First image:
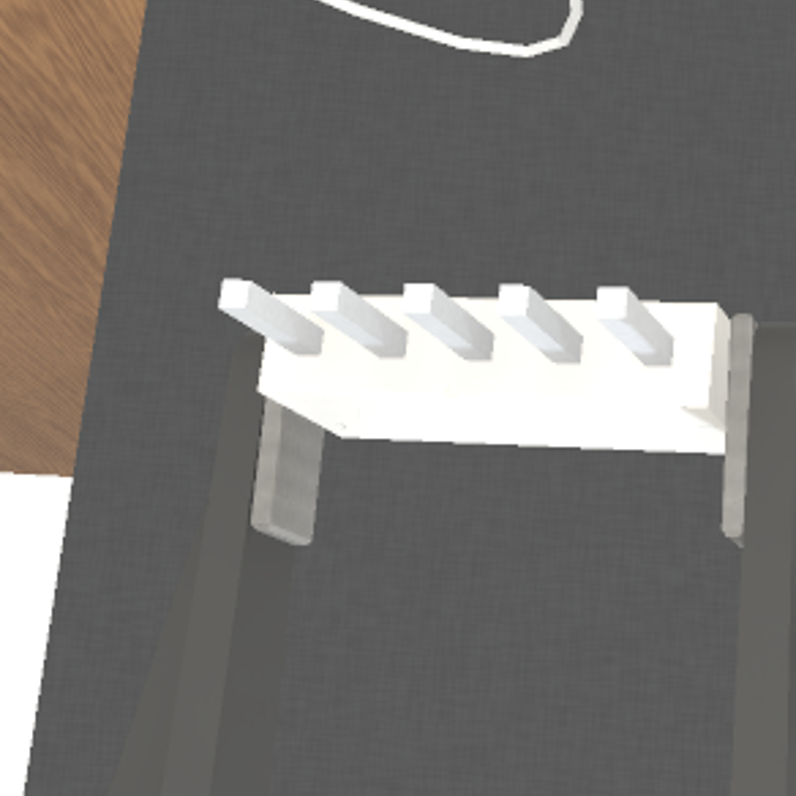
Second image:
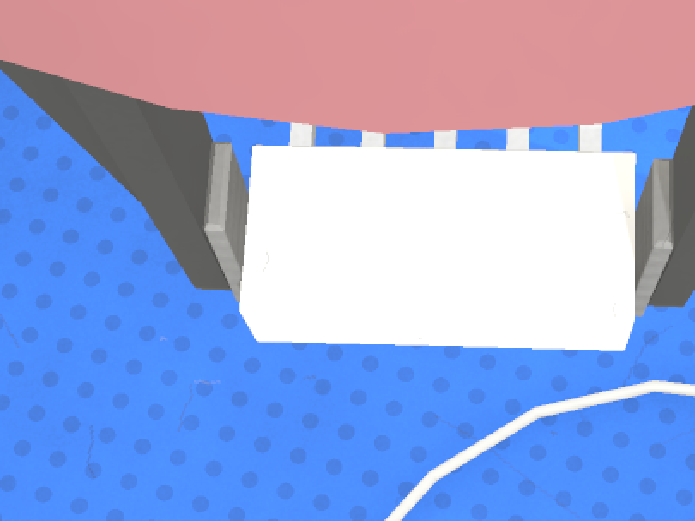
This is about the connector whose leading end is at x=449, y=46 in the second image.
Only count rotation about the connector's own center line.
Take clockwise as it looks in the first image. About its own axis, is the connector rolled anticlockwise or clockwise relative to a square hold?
Clockwise
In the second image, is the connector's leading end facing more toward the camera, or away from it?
Away
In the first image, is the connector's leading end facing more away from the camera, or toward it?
Toward
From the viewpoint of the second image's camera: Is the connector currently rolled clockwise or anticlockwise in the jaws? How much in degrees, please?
2° anticlockwise
